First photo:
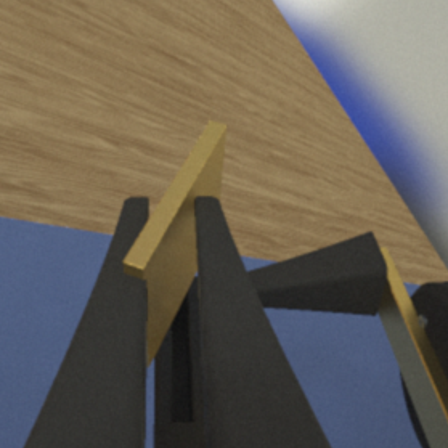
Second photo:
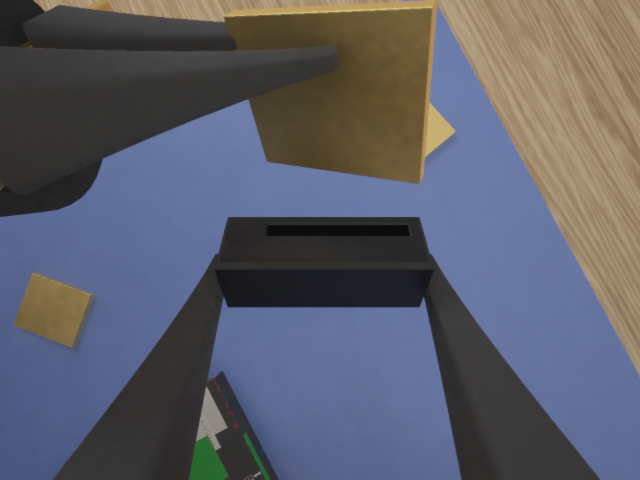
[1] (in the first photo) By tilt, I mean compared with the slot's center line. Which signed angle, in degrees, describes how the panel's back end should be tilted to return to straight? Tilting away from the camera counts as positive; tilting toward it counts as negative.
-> +8.4°

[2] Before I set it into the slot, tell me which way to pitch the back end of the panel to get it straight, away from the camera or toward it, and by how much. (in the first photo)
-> Away from the camera by 8.4°

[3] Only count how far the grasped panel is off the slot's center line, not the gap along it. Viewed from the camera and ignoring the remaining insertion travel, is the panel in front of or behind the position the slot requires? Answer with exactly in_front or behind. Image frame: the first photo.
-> in_front

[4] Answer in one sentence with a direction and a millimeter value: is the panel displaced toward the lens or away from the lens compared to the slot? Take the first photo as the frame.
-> It is displaced 0.7 mm toward the lens.

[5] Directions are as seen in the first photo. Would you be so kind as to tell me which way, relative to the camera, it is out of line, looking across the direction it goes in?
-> Toward the camera

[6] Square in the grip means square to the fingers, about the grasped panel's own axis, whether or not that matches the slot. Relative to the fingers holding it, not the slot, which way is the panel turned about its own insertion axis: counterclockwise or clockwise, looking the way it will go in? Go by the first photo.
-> Clockwise

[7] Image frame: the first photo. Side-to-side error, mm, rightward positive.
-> -1.3 mm

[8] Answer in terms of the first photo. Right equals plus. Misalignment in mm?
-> -1.3 mm

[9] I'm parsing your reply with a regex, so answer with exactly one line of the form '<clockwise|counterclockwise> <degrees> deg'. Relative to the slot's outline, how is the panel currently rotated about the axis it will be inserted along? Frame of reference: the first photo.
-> clockwise 24.4 deg

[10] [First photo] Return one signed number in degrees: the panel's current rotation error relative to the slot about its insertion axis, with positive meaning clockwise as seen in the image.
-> 24.4

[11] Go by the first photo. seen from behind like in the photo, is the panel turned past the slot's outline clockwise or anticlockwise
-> clockwise
